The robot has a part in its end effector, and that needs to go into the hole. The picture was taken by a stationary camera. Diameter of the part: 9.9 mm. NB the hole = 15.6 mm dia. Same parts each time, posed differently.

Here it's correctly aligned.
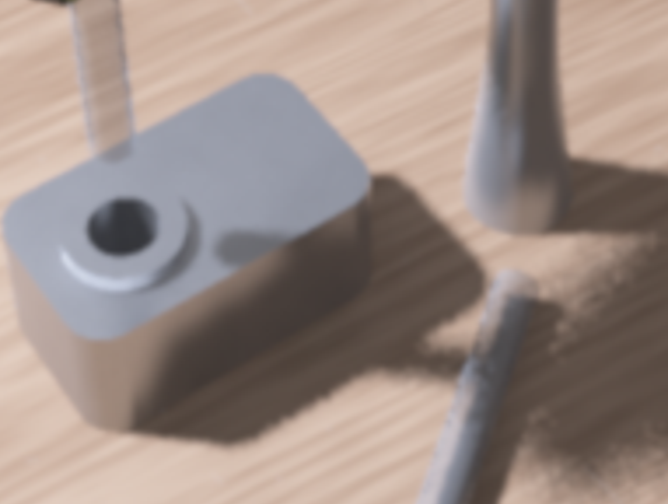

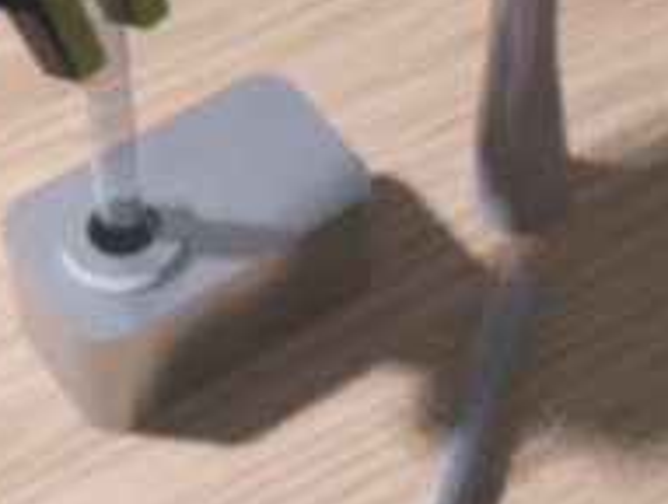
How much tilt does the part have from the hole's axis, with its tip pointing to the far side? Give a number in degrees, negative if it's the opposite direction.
0

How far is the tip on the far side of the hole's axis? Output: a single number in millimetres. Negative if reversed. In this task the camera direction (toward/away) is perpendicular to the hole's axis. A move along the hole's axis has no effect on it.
2

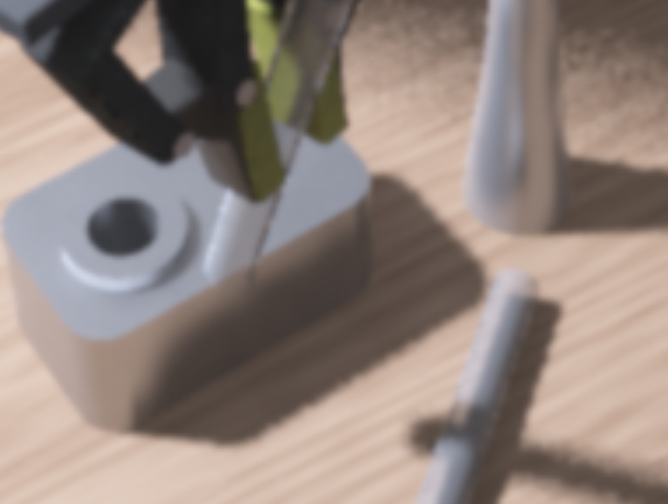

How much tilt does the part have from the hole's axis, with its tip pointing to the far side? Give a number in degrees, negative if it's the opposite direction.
13

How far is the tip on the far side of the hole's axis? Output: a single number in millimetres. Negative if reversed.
-24
